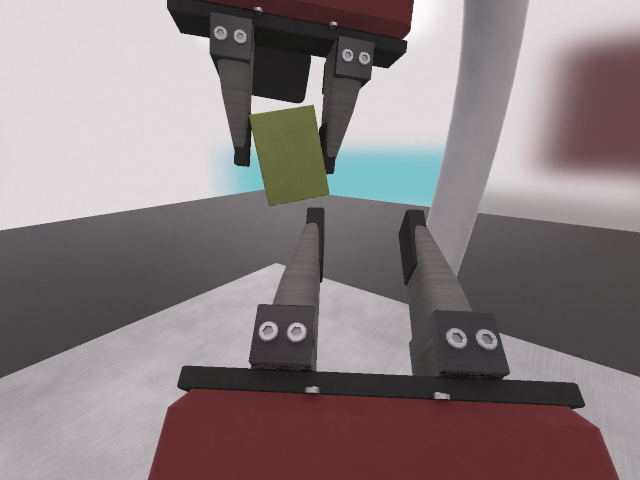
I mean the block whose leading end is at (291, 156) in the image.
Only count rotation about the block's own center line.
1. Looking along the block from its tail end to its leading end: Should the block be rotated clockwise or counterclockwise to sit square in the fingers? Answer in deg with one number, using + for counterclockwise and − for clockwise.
16
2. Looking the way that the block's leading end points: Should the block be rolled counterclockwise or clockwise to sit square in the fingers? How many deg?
16° counterclockwise
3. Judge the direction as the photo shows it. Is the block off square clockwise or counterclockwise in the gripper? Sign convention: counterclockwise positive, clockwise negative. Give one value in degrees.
16
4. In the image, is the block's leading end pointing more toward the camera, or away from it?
toward
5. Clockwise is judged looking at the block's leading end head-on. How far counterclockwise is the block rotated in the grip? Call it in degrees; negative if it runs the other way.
16
